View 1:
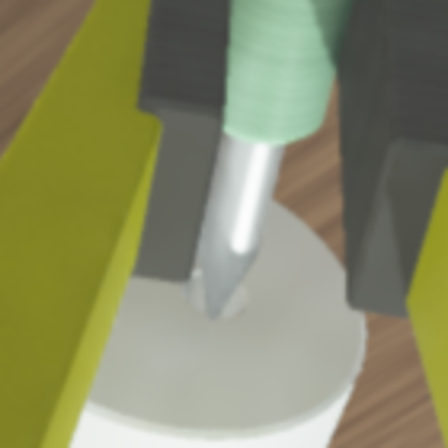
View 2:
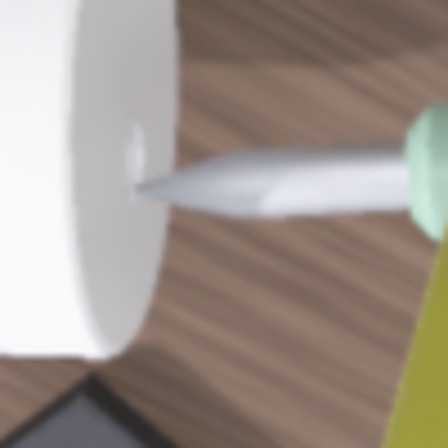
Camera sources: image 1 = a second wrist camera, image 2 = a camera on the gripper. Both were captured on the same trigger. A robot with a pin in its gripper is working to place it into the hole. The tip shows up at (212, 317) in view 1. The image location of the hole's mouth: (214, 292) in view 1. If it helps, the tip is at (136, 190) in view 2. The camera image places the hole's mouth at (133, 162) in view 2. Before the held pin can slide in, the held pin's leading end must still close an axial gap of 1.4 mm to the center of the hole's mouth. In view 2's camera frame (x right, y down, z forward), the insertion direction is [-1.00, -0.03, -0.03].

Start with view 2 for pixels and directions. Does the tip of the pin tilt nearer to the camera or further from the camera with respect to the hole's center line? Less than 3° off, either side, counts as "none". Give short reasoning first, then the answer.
If it were straight, the pin would be seen about 78° from end-on
It's seen about 74° from end-on
Its back end leans 78 - 74 = 4° nearer to the camera, so its tip points further from the camera
=> further
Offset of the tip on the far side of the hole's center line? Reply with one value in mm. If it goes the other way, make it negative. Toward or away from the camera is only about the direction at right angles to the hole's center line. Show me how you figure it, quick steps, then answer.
View 2: tip at (136, 190), hole at (133, 162)
View 1: tip at (212, 317), hole at (214, 292)
Let g be the gap along the axis, d the offset away from view 2's camera, and s the offset downward in view 2
s ≈ 2.5 mm
In view 2 it looks 0.3 mm out along the axis: 0.98 g + 0.21 d = 0.3
In view 1 it looks -2.4 mm out along the axis: 0.79 g + 0.58 d - 0.2 s = -2.4
Solving: g = 1.4 mm, d = -5.2 mm
=> -5.2
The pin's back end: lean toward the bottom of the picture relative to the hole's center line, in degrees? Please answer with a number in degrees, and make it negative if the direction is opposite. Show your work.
Tip at (136, 190)
20 mm back along its center line: (364, 177)
If it were straight, that would be at (366, 198)
The difference has a component of 20.9 px toward the top of the picture
At about 11.47 px/mm, that's 20.9 / 11.47 = 1.8 mm
Its back end leans asin(1.8 / 20) = 5° that way, so its tip points toward the bottom of the picture
=> -5
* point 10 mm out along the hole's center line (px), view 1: (243, 218)
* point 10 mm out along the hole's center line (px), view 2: (245, 166)
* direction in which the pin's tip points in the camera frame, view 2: [-1.00, 0.06, 0.03]
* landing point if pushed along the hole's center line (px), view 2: (120, 189)
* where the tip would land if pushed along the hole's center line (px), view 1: (208, 327)
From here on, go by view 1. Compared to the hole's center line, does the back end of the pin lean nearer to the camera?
yes
